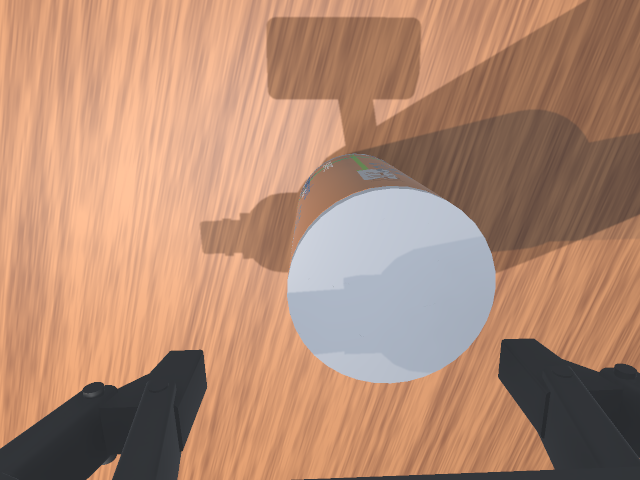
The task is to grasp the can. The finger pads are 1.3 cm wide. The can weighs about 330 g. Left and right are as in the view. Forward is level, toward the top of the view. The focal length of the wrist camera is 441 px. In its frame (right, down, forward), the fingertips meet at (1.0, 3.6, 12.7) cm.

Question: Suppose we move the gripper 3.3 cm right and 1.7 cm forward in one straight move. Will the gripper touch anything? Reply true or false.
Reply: false
